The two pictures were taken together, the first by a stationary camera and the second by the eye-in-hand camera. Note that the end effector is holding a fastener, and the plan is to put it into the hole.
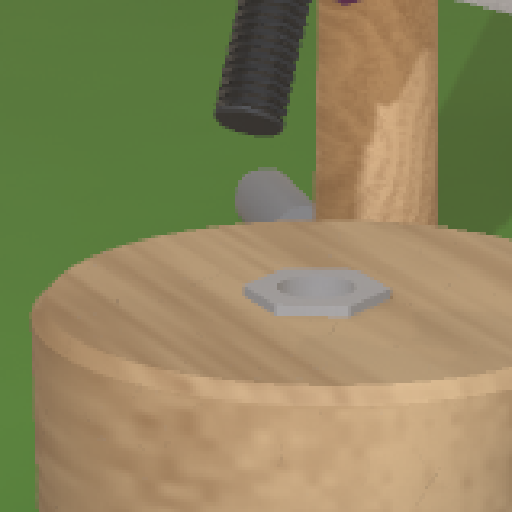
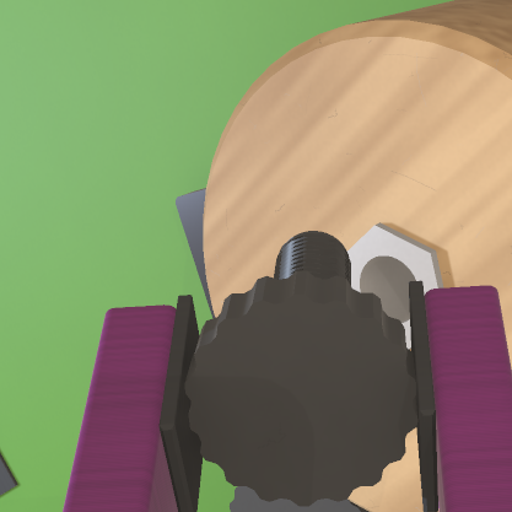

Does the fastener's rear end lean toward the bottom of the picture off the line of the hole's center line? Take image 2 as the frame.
Yes

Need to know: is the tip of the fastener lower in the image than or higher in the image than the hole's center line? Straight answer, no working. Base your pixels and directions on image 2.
Higher

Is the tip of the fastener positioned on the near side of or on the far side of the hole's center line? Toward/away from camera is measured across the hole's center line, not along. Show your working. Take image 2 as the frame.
Image 2: tip at (313,264), hole at (389,290)
Image 1: tip at (247,123), hole at (316,287)
Let g be the gap along the axis, d the offset away from image 2's camera, and s the offset downward in image 2
s ≈ -7.9 mm
In image 2 it looks 7.2 mm out along the axis: 0.62 g + 0.79 d + 0.03 s = 7.2
In image 1 it looks 21.6 mm out along the axis: 0.96 g - 0.28 d + 0.07 s = 21.6
Solving: g = 21.0 mm, d = -7.1 mm
Final answer: Near side

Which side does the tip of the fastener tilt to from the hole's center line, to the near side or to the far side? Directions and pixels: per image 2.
Far side
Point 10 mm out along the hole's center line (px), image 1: (316,214)
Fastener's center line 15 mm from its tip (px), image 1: (270,18)
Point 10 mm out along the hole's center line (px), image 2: (350,310)
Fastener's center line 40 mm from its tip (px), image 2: (302,399)
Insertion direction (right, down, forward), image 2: [0.58, -0.32, 0.75]
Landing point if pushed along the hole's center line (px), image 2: (400,224)
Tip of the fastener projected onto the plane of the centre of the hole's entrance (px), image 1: (248,276)

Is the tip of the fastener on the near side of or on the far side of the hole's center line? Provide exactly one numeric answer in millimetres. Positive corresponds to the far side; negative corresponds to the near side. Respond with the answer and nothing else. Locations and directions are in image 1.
5.2

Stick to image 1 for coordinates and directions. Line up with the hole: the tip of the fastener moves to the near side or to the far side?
Near side

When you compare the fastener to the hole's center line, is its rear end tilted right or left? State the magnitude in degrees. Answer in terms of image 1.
Right, 12°

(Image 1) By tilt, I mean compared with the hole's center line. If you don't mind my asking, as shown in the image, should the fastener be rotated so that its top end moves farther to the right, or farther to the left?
Its top end should move 12° farther to the left.
